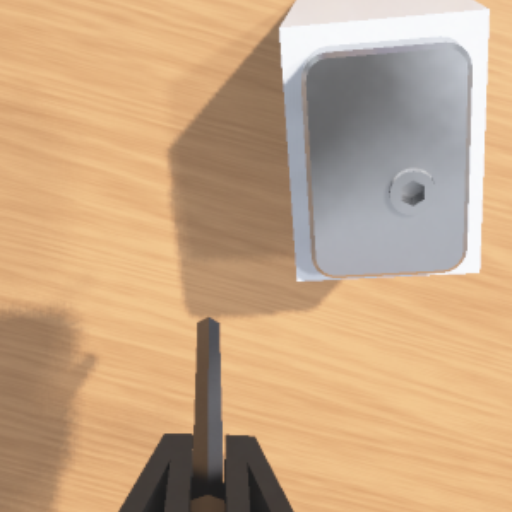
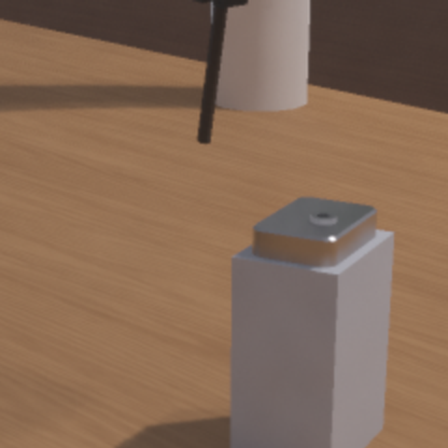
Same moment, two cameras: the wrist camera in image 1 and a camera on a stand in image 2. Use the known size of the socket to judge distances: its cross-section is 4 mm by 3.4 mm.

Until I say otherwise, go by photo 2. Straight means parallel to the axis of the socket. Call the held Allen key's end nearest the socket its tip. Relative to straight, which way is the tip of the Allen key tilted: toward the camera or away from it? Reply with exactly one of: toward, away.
away
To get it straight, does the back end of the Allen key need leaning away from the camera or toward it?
Away from the camera
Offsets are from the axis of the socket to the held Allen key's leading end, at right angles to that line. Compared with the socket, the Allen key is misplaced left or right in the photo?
Left
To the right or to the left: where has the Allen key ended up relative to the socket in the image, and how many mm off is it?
To the left, 32 mm
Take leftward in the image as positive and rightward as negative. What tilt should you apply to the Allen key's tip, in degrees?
-7°
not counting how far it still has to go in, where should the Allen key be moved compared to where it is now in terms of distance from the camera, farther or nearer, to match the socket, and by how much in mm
nearer, 2 mm
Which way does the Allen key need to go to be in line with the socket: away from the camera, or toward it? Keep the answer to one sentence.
It needs to go toward the camera.
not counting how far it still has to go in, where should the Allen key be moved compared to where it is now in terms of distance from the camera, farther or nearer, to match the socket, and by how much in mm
nearer, 2 mm
